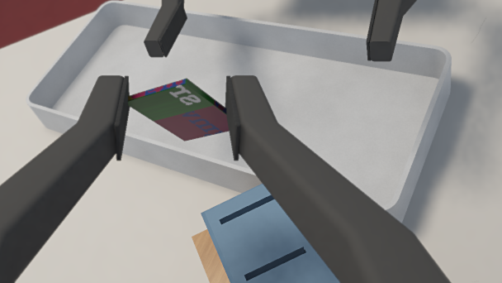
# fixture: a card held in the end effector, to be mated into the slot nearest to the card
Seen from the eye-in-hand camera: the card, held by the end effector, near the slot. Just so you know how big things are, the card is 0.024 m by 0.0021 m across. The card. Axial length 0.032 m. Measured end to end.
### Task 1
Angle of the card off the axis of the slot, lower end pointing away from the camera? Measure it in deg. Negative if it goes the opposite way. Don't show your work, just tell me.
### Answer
3

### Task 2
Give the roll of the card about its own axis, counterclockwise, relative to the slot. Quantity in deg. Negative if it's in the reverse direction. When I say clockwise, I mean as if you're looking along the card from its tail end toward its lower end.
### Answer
-30

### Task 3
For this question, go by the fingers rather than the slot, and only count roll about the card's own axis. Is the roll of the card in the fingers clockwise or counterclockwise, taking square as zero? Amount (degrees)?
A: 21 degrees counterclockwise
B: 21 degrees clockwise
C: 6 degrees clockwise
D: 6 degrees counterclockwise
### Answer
C

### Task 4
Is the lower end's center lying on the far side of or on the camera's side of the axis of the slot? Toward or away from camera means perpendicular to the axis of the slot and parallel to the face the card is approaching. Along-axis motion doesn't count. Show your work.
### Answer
Lower end at [213, 132], slot at [247, 209]
Gap along the axis ≈ 53.3 mm
Pushed straight in, it lands at [249, 212]
Its miss has a component of 3.9 px towards the camera
Scale that way ≈ 2.15 px/mm
Offset = 3.9 / 2.15 = 1.8 mm
Final answer: camera's side

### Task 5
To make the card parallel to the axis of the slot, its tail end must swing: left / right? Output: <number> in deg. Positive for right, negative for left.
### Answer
21

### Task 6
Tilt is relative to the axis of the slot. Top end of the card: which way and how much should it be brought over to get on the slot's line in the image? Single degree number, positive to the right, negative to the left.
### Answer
21°
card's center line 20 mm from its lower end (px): [177, 107]
